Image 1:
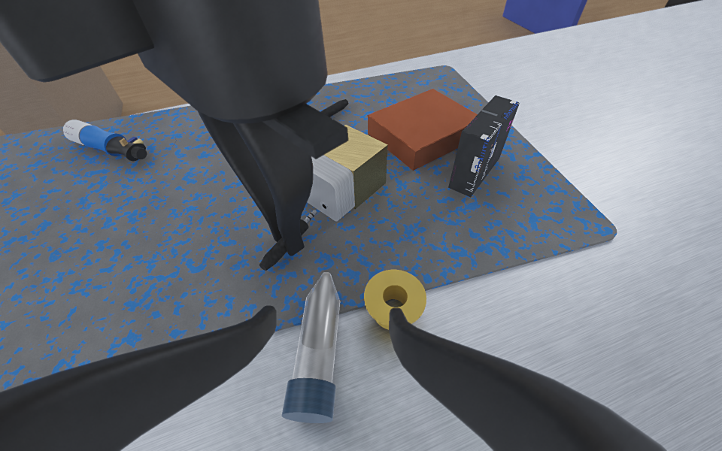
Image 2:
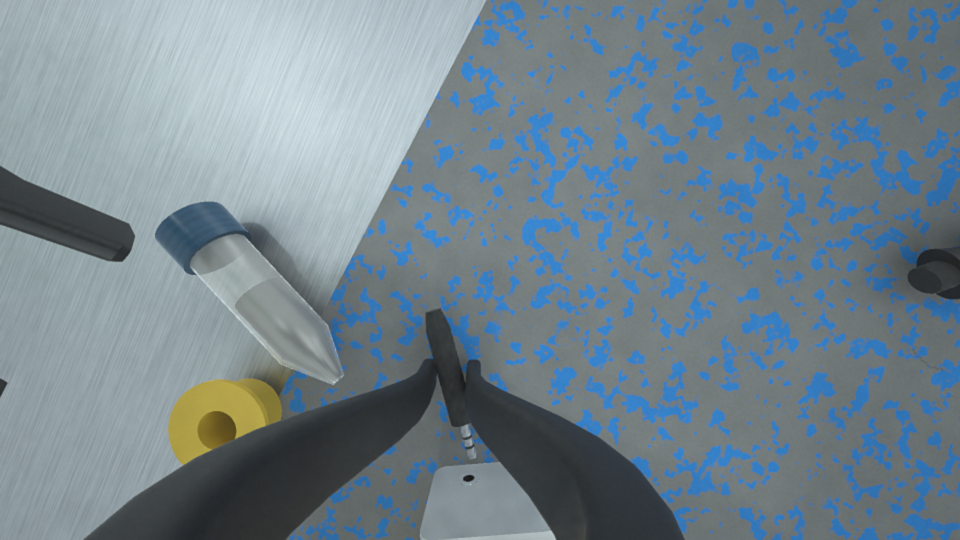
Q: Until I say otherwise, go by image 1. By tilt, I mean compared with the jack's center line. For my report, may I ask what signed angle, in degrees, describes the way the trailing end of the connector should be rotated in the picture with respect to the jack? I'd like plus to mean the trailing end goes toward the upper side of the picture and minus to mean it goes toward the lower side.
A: +7.3°

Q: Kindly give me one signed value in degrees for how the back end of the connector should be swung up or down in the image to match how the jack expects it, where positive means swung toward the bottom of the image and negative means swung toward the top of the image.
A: -7.3°

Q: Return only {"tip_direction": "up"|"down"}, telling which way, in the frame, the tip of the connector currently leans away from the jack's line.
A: {"tip_direction": "up"}

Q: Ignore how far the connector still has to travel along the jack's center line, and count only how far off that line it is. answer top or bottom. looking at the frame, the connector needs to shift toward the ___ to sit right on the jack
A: bottom

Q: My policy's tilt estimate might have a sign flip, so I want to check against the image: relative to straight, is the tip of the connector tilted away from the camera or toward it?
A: The tip is tilted away from the camera.

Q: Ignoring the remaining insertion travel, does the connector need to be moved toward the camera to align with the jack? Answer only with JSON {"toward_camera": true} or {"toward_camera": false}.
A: {"toward_camera": true}

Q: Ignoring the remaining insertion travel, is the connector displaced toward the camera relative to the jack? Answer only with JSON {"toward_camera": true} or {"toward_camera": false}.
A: {"toward_camera": false}

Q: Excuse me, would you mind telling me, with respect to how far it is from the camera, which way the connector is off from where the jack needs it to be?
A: Too far from the camera
